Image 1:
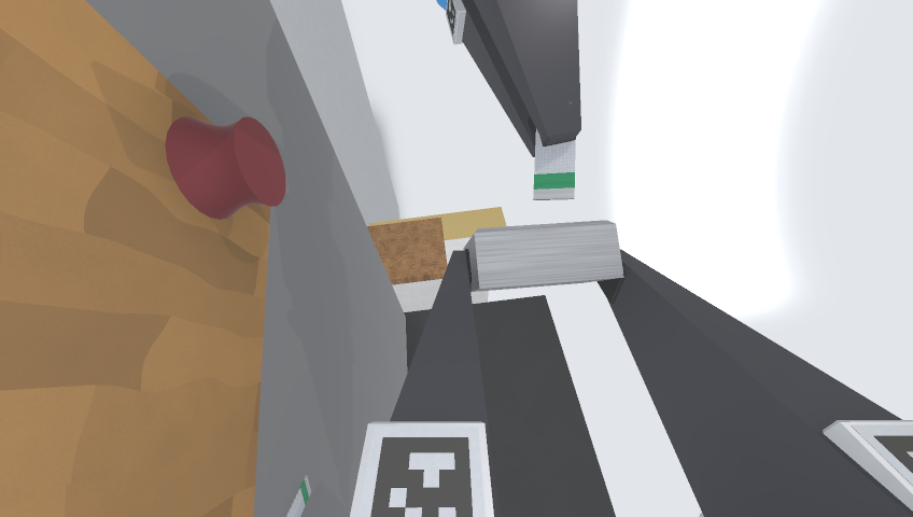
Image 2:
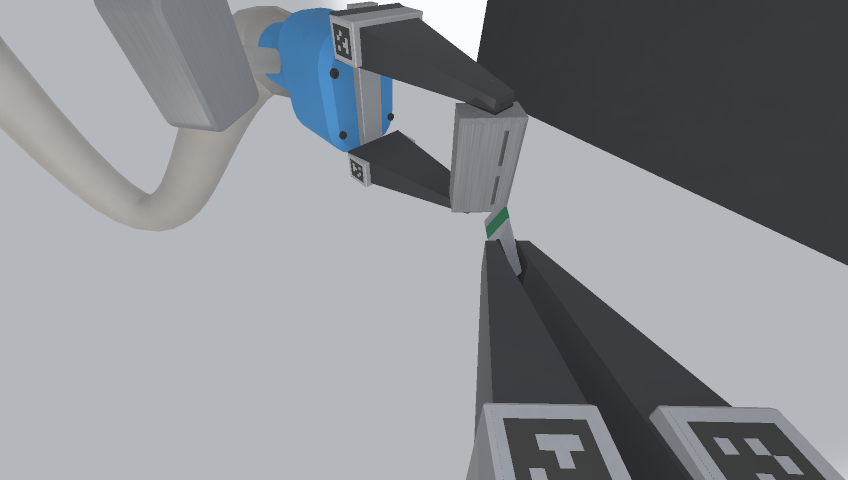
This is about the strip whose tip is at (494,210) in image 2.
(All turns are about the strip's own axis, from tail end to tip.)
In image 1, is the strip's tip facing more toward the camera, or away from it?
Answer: Toward
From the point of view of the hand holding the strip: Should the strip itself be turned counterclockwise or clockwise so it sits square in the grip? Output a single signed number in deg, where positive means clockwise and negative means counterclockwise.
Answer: -21.7
